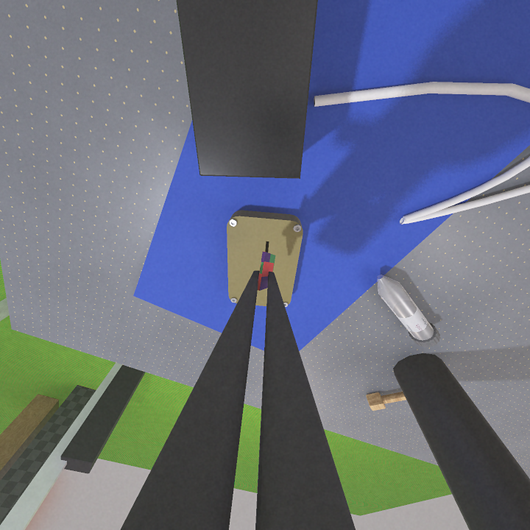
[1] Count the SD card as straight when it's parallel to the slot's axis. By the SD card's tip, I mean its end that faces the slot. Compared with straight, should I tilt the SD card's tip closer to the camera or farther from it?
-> Closer to the camera.

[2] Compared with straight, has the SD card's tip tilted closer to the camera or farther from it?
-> Farther from the camera.

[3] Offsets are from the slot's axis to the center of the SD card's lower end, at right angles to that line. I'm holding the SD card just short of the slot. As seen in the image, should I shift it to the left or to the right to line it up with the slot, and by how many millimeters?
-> To the left, 5.3 mm

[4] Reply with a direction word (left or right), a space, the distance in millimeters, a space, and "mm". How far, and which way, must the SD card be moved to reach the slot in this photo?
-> left 5.3 mm

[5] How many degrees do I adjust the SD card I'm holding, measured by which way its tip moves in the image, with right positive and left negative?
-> -13°

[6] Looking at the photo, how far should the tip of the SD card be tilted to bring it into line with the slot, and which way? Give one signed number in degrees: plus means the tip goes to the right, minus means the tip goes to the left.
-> -13°

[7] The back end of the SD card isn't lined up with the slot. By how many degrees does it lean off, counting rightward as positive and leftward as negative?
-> -13°
